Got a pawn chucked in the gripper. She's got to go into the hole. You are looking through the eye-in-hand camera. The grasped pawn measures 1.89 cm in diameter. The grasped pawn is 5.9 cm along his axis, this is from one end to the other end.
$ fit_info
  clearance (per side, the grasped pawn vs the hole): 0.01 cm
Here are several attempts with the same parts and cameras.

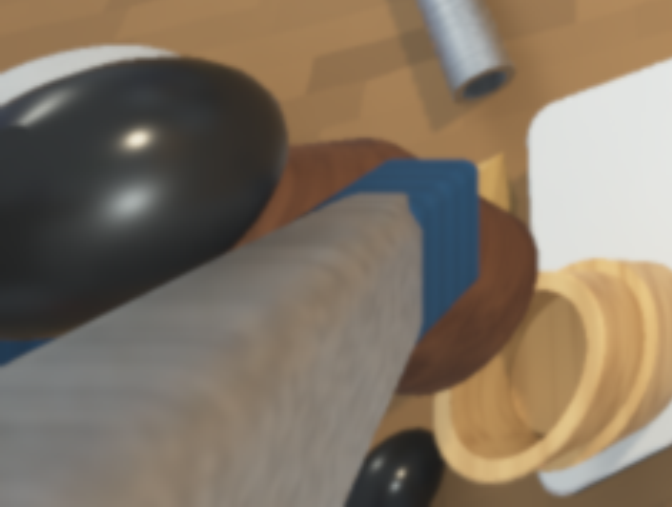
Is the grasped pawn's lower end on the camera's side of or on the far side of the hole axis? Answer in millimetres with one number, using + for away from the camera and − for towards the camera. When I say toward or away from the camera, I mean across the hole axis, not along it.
-2
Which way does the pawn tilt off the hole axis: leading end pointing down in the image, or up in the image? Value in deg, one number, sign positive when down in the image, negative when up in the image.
8
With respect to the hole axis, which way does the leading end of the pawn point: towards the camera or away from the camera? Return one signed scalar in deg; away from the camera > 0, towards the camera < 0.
4
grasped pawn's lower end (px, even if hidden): (459, 296)
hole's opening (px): (519, 369)
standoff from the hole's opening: 23 mm

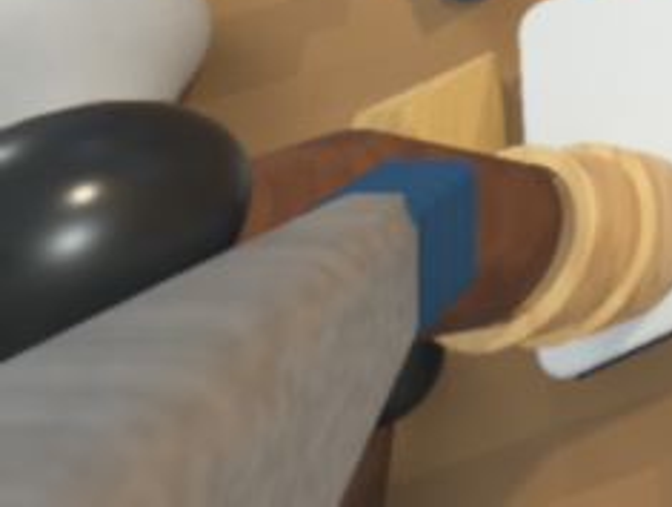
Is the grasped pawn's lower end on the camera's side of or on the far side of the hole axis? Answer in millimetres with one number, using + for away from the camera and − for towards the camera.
0
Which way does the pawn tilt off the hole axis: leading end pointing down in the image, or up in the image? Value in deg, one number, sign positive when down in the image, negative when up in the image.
2
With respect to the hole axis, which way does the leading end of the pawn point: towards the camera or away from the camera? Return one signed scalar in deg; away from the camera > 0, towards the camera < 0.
0
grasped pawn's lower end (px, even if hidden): (491, 241)
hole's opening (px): (504, 241)
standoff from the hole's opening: 3 mm

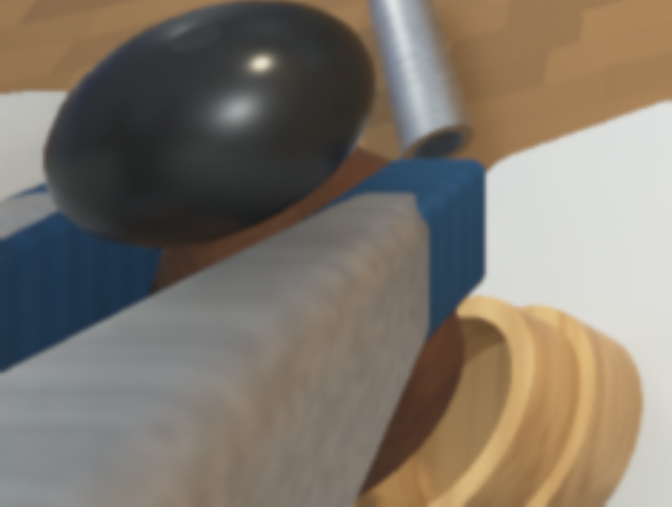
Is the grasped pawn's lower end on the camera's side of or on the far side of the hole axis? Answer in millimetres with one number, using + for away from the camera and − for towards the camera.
0
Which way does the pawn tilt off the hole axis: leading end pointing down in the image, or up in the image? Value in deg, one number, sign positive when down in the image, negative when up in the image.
15
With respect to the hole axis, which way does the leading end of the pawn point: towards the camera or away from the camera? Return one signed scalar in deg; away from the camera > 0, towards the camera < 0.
11
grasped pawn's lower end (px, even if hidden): (365, 396)
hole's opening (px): (431, 408)
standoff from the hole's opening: 14 mm

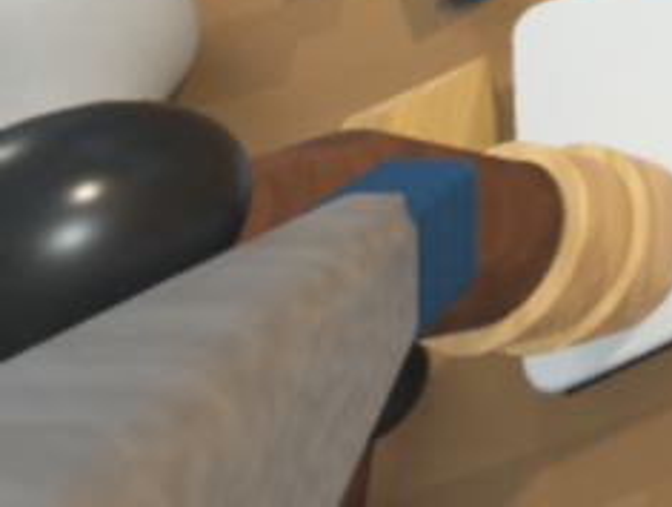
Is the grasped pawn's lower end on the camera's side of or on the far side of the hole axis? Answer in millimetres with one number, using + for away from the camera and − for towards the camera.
0
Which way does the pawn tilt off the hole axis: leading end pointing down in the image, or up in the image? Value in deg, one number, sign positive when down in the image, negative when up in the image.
0
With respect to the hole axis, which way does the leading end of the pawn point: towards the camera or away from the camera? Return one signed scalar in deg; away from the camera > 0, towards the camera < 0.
0
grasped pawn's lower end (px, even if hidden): (491, 241)
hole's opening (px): (492, 240)
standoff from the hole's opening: 0 mm

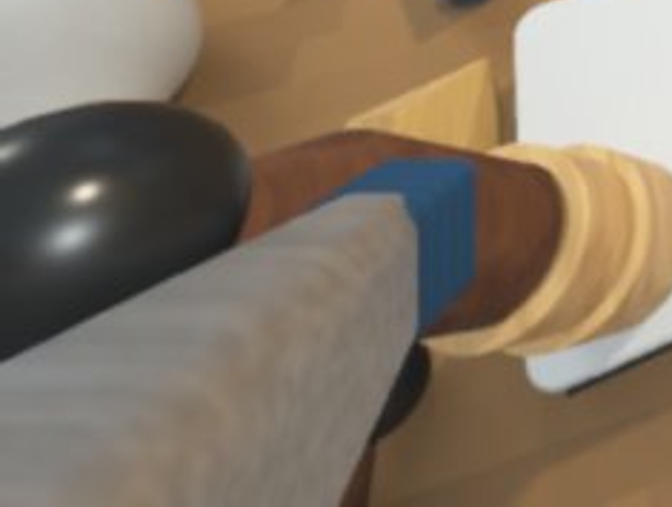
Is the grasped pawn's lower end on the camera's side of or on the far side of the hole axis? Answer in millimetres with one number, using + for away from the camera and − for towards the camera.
0
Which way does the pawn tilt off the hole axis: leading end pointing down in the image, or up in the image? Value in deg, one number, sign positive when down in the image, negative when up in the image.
0
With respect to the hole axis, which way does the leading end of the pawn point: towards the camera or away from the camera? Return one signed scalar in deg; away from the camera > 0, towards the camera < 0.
0
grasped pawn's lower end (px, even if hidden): (491, 241)
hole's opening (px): (495, 241)
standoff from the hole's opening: 1 mm
